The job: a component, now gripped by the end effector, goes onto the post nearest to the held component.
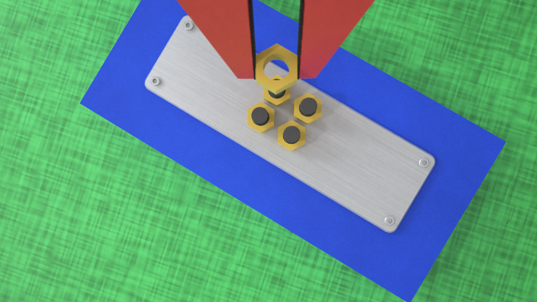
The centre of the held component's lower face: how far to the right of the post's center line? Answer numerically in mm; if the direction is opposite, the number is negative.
1.3
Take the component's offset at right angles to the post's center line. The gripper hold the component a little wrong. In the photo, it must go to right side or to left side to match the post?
Left side
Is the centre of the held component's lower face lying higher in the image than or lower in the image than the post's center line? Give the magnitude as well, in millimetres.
lower, 4.9 mm
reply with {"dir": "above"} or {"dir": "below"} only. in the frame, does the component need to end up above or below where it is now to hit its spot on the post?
{"dir": "above"}
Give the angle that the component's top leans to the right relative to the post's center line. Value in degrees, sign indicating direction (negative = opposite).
2
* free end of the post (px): (276, 86)
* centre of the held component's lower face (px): (276, 72)
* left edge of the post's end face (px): (268, 87)
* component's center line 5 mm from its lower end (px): (276, 68)
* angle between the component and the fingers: 30°
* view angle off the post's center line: 11°
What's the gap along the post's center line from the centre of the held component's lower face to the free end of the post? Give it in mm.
Unclear when looking along the axis: about 43 to 61 mm. A look from the side would settle it.
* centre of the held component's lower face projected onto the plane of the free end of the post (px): (279, 97)
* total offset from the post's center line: 5.1 mm
